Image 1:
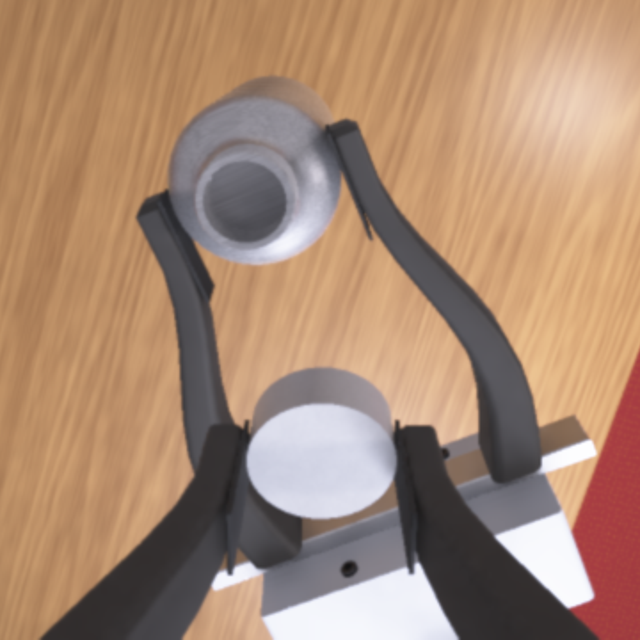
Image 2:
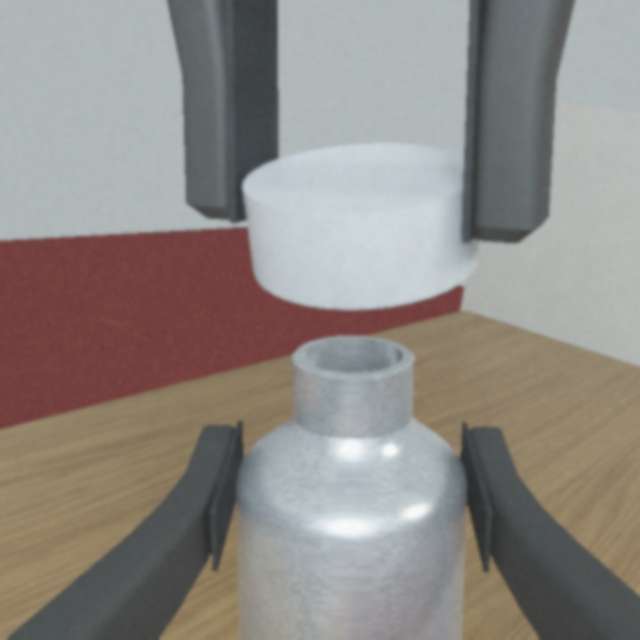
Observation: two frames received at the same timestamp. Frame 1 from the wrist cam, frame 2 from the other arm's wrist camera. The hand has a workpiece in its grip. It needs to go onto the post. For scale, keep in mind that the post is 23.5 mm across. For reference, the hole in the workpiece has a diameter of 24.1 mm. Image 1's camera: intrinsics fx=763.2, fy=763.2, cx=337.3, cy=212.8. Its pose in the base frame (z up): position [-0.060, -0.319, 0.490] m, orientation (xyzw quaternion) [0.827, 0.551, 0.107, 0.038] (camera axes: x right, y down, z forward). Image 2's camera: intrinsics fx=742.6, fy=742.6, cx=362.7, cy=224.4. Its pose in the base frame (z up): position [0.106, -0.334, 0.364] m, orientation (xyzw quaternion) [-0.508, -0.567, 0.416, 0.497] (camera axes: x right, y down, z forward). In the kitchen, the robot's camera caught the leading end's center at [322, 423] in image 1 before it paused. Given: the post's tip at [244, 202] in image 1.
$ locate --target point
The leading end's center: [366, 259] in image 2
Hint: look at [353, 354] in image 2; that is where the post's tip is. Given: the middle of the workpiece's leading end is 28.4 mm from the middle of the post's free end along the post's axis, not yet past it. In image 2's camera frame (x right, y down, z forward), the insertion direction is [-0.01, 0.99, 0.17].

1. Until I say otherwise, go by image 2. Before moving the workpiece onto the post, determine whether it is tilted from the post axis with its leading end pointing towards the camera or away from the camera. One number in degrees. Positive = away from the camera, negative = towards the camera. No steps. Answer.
11
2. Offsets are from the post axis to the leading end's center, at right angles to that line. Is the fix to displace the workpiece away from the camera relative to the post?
Yes
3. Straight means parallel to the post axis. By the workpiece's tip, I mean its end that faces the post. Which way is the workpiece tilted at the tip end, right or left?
Right
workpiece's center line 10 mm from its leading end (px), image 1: [321, 458]
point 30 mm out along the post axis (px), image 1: [228, 236]
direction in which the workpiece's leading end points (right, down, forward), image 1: [-0.01, -0.43, 0.90]
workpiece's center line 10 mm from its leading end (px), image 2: [361, 185]
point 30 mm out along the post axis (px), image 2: [354, 200]
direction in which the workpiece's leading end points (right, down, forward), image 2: [0.07, 0.93, 0.35]
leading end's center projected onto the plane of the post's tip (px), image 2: [363, 465]
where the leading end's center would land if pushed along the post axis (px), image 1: [322, 364]
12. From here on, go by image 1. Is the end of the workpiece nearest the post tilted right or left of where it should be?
left
